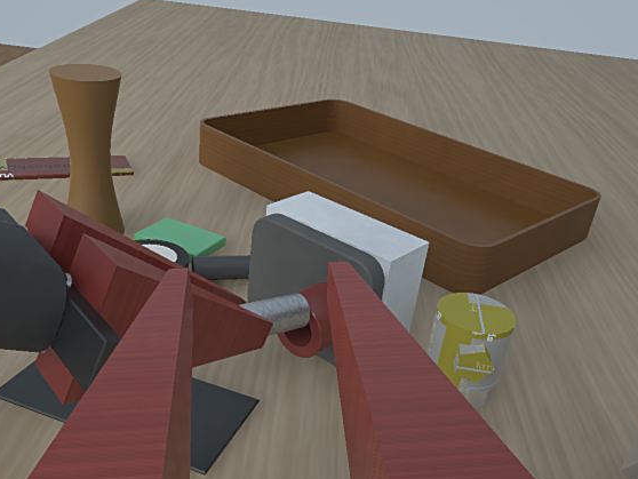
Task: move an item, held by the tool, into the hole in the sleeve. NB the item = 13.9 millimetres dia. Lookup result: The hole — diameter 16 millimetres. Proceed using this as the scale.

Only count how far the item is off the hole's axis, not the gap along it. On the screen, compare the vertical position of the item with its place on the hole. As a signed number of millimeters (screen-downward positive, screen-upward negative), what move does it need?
+6.3 mm
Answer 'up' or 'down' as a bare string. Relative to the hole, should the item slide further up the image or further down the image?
down
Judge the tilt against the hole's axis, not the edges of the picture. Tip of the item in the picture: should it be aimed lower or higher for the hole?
higher
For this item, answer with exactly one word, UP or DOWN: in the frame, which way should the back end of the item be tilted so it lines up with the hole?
DOWN
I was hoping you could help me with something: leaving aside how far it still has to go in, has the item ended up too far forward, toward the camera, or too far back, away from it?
forward
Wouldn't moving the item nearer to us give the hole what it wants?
No
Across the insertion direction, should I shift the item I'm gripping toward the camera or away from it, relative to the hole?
I should shift it away from the camera.
